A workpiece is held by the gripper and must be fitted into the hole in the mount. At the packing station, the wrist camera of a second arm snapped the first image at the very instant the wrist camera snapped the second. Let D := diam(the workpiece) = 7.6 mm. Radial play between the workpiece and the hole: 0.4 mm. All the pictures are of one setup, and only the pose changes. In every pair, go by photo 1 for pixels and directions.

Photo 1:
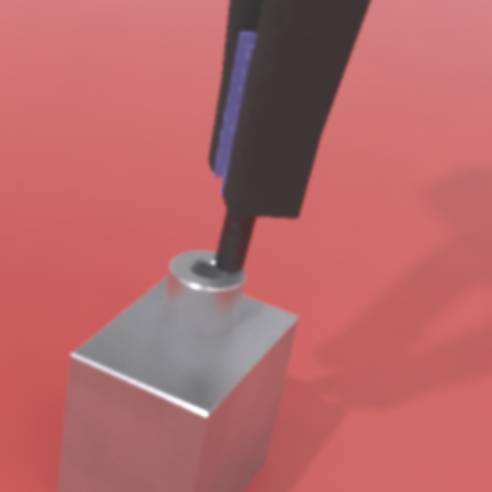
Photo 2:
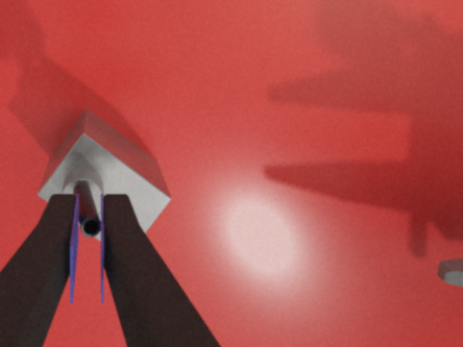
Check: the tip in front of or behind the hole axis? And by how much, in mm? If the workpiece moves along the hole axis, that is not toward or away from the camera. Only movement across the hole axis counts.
behind, 1.4 mm
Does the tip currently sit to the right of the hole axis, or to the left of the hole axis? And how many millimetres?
right, 4.8 mm
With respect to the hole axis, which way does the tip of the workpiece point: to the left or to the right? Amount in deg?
left, 3°
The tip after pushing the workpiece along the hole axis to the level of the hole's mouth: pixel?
(227, 269)

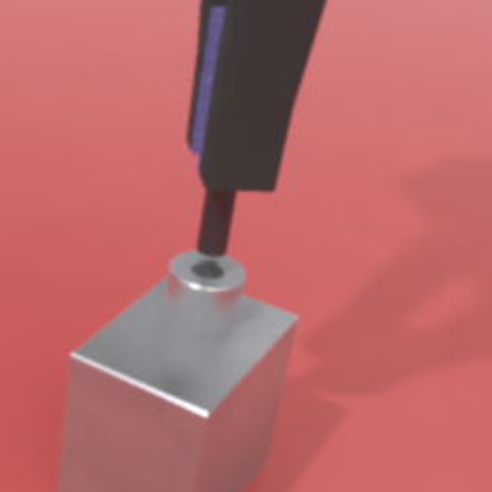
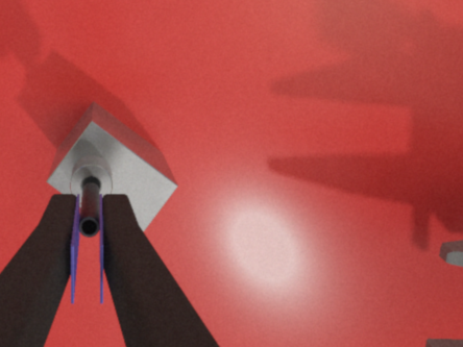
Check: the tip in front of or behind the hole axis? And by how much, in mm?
0.0 mm
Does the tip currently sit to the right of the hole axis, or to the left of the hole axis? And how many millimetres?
0.0 mm
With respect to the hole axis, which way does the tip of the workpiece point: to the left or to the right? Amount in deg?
0°
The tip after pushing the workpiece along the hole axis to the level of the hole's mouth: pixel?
(208, 268)

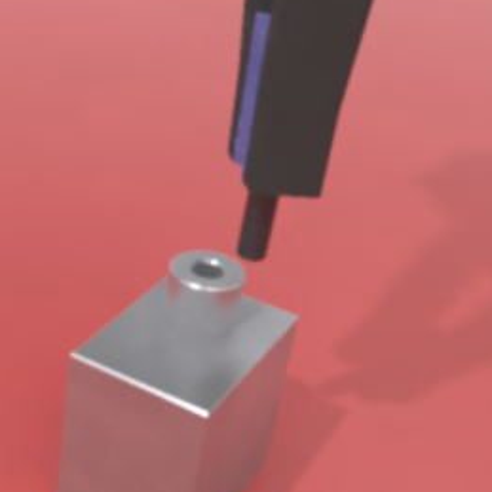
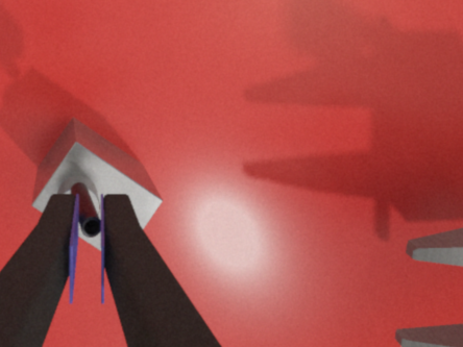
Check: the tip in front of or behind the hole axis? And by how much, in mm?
behind, 2.5 mm
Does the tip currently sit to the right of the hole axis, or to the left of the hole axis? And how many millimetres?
right, 9.7 mm
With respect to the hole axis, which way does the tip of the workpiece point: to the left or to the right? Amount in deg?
left, 1°
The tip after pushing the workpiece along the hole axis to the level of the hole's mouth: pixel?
(247, 270)
